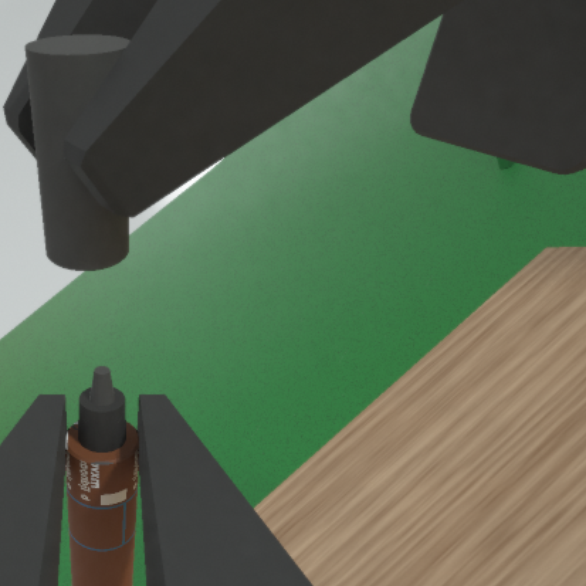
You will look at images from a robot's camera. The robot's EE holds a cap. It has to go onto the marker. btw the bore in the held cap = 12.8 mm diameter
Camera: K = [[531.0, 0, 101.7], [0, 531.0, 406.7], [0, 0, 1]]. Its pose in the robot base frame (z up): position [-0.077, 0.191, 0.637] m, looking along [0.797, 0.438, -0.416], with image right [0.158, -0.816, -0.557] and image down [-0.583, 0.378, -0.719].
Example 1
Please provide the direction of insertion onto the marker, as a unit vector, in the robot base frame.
[0.00, 0.56, -0.83]
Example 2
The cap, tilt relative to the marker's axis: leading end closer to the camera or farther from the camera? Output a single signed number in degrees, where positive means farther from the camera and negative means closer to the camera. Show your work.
If it were straight, the cap would be seen about 70° from end-on
It's seen about 63° from end-on
Its tail end leans 70 - 63 = 7° closer to the camera, so its leading end points farther from the camera
Answer: +7
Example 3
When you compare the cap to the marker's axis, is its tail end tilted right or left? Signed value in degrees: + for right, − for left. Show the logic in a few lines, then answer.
Leading end at (87, 251)
30 mm back along its center line: (78, 58)
If it were straight, that would be at (84, 54)
The difference has a component of 5.1 px left
At about 6.81 px/mm, that's 5.1 / 6.81 = 0.7 mm
Its tail end leans asin(0.7 / 30) = 1° that way, so its leading end points right
Answer: -1
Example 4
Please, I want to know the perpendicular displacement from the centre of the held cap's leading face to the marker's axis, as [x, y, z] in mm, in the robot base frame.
[2.1, -1.9, -1.3]
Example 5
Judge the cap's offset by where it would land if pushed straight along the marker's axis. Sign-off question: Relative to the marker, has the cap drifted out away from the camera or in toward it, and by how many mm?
In toward the camera, 1.7 mm
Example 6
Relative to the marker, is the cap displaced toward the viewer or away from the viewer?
Toward the viewer
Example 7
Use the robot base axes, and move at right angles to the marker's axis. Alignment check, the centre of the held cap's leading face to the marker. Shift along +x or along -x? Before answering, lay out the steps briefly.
Move right ≈ 2.7 mm, along [0.17, -0.81, -0.56]
Move farther from the camera ≈ 1.7 mm, along [0.99, 0.14, 0.10]
x: 2.7 × 0.17 + 1.7 × 0.99 = 2.1 mm
Answer: +x
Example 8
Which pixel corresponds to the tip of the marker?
(102, 370)
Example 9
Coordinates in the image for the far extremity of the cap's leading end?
(87, 233)
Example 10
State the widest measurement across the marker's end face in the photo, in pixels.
16 px
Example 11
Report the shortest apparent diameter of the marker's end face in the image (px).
8 px
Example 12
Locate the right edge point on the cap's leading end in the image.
(128, 250)
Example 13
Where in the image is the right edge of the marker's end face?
(110, 370)
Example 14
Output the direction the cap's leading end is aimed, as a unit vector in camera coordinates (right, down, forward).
[0.02, 0.73, 0.69]
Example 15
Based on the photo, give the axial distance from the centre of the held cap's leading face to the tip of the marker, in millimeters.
26.7 mm
